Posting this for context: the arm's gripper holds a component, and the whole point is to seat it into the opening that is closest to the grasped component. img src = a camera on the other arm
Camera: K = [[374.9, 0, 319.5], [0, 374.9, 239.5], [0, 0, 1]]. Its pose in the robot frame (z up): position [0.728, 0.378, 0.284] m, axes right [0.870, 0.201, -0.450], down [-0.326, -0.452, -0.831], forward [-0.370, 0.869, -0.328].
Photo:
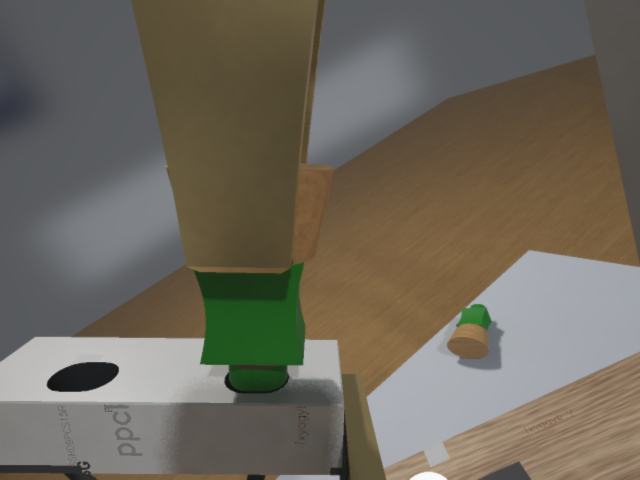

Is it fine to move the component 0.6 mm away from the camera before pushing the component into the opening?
Yes. It's already straight, so go ahead.
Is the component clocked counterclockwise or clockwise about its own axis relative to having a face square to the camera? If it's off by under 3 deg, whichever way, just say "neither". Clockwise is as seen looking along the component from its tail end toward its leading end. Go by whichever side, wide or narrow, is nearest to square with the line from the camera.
clockwise
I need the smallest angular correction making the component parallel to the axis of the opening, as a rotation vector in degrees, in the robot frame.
[0, 0, 0]
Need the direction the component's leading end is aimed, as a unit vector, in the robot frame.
[-0.43, -0.20, -0.88]
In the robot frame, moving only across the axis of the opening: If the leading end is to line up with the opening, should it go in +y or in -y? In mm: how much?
+y, 0.4 mm
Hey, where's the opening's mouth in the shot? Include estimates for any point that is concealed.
(256, 377)
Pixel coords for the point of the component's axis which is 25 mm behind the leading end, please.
(255, 284)
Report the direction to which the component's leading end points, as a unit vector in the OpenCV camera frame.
[-0.02, 0.96, 0.27]
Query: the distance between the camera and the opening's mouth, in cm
10.0 cm
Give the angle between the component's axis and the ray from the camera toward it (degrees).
54 deg
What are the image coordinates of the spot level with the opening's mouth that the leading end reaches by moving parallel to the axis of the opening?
(258, 379)
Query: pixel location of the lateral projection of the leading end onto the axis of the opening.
(256, 377)
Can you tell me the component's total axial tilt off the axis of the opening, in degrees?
0 deg
